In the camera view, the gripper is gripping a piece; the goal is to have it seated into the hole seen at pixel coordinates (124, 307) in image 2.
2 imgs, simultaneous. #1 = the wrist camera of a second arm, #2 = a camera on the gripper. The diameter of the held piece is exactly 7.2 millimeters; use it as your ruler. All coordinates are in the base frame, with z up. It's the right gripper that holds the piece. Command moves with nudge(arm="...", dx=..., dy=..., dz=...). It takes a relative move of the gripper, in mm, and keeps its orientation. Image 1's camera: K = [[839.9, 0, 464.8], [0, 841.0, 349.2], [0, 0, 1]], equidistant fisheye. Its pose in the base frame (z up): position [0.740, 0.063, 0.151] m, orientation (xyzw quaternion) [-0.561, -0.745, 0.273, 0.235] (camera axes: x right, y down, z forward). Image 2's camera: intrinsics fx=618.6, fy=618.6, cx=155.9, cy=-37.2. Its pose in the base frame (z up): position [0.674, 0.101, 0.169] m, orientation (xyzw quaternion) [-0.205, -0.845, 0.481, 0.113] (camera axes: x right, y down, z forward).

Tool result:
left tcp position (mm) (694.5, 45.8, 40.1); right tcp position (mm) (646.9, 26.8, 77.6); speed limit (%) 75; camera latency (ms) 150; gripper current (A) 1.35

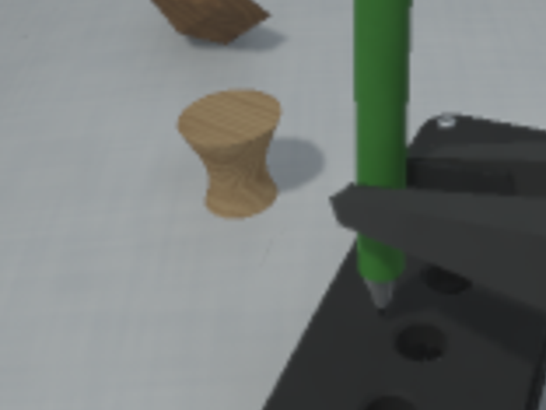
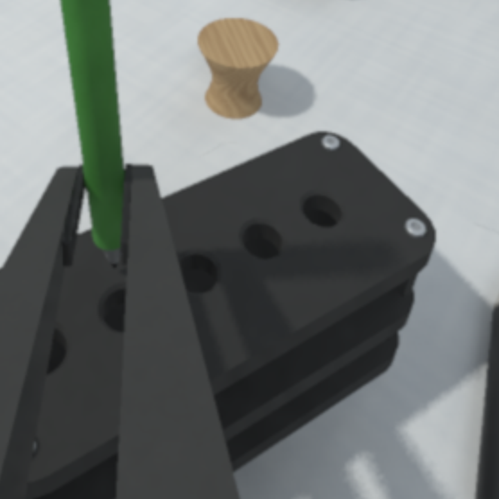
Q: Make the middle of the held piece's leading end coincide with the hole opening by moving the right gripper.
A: nudge(arm="right", dx=1.4, dy=7.5, dz=-1.9)
